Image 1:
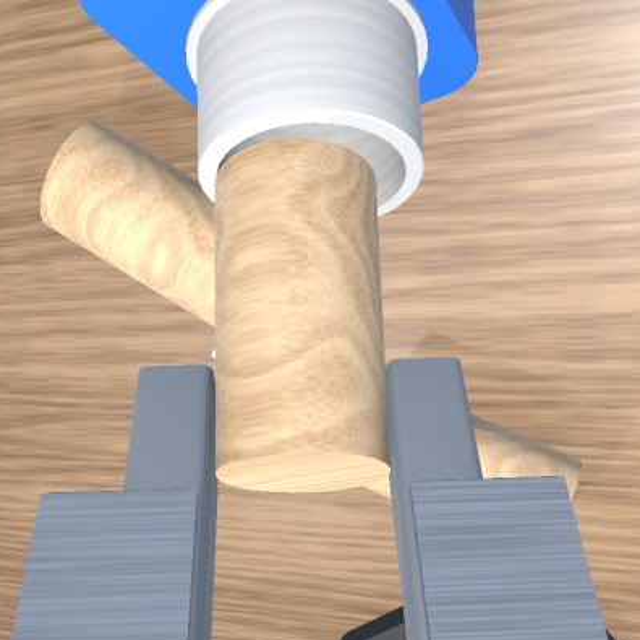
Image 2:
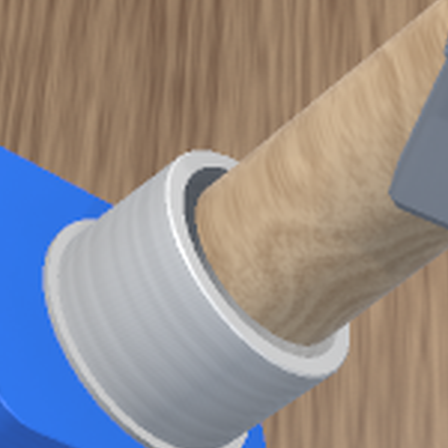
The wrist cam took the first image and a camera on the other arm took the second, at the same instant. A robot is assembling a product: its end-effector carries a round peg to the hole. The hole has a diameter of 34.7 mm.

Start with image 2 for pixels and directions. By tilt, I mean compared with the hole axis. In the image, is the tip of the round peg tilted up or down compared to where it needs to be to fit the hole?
down

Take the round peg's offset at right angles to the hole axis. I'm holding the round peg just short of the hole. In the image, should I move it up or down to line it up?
up

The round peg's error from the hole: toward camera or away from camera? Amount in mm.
Toward camera, 2.8 mm.
